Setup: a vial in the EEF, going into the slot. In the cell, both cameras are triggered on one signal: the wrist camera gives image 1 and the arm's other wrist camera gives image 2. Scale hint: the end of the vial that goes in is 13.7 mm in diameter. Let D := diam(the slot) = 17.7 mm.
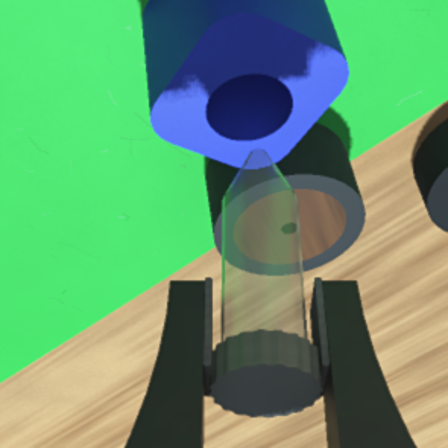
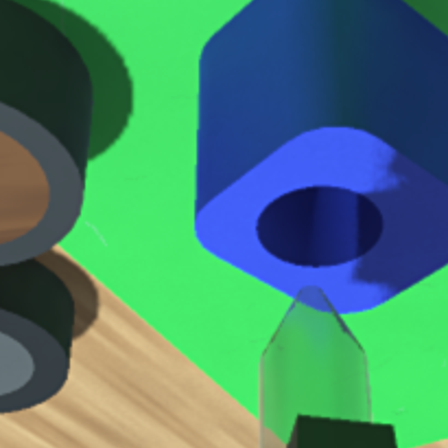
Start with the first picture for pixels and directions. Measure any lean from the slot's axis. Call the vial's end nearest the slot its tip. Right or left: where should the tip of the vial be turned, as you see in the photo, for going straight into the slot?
left
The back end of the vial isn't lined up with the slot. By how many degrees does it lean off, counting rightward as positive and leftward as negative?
-7°
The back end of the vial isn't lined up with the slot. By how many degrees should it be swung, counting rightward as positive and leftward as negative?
+7°
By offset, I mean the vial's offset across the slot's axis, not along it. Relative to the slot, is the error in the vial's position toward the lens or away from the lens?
Away from the lens
